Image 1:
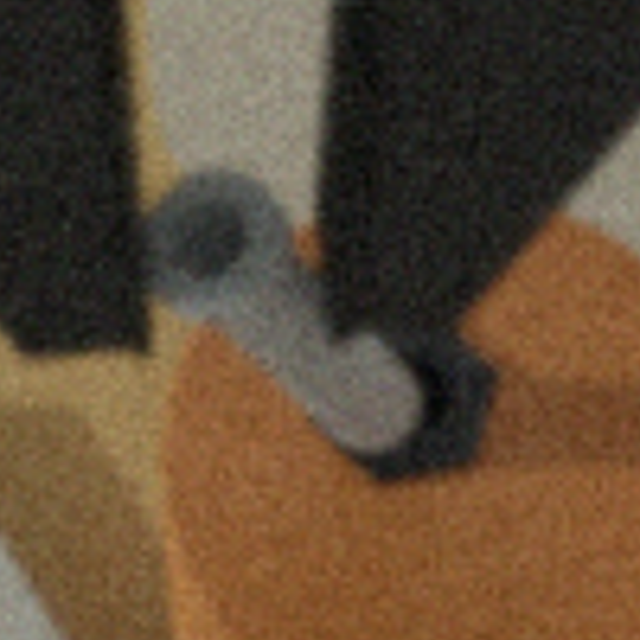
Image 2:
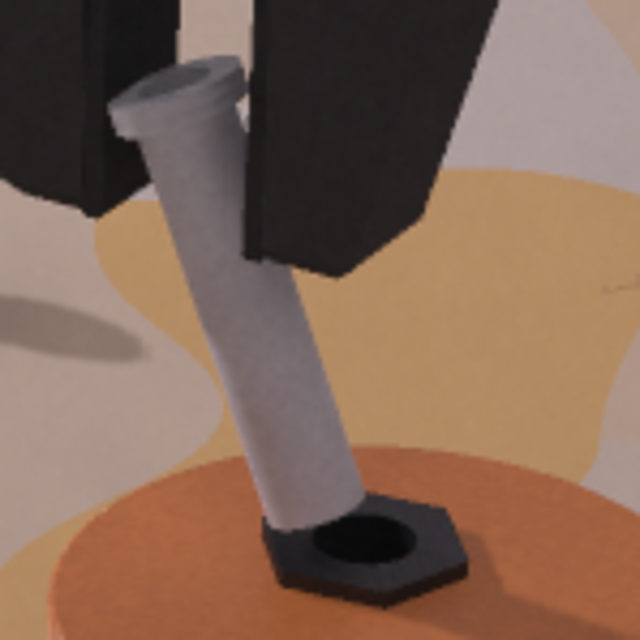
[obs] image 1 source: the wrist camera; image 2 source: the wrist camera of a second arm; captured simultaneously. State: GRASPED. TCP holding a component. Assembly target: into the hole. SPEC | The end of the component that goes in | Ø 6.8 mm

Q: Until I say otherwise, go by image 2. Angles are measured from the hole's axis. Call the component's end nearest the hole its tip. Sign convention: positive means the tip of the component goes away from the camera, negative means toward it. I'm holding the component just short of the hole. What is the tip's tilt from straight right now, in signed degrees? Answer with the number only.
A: -9

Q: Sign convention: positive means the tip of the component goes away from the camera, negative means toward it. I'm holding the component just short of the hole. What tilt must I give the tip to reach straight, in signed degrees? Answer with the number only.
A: 9

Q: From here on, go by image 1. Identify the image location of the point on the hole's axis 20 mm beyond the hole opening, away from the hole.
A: (430, 266)

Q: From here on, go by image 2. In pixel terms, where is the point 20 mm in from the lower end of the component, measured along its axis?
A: (226, 237)

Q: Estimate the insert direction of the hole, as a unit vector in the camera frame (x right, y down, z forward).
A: [0.02, 0.86, 0.50]

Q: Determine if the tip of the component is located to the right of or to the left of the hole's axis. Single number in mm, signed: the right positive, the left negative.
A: -3.3

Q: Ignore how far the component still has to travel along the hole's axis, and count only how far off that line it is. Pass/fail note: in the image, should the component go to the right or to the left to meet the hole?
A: To the right

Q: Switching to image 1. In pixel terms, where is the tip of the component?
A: (373, 406)

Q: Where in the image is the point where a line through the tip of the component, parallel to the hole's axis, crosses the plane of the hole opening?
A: (371, 419)

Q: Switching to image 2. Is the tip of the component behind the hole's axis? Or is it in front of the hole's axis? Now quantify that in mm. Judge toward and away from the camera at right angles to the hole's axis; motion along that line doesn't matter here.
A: 0.5 mm in front

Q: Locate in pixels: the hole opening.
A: (364, 538)

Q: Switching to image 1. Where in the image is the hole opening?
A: (404, 392)

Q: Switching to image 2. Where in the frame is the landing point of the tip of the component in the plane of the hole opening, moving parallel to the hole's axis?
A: (315, 539)

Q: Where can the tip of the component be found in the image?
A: (317, 508)

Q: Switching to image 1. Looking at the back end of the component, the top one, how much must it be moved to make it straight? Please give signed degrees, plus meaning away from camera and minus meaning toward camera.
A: +8°
